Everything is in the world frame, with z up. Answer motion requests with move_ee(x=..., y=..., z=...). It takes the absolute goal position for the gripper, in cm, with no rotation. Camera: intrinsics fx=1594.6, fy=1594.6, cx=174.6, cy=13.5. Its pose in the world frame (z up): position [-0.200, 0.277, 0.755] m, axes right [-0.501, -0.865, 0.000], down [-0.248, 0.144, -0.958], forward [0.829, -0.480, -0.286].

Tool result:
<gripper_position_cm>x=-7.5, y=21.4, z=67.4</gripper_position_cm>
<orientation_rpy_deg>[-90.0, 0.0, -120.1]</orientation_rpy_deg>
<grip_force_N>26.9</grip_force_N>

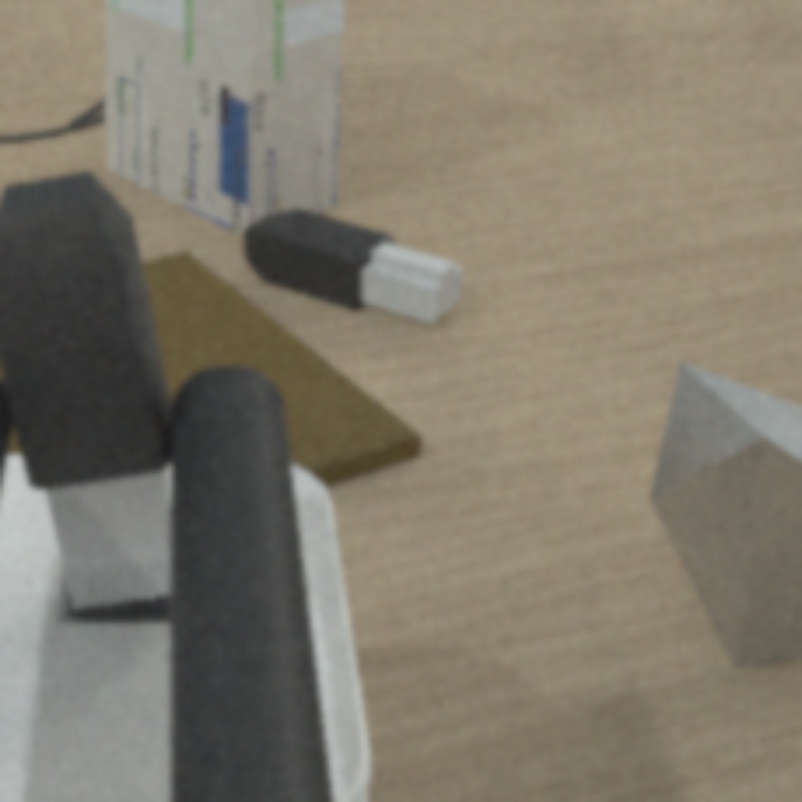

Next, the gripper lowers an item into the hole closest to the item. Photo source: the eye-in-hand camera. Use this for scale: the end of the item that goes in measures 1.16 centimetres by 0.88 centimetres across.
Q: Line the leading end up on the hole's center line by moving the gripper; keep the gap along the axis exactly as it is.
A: move_ee(x=-7.4, y=21.4, z=67.4)
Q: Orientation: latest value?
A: [-90.0, 0.0, -120.1]
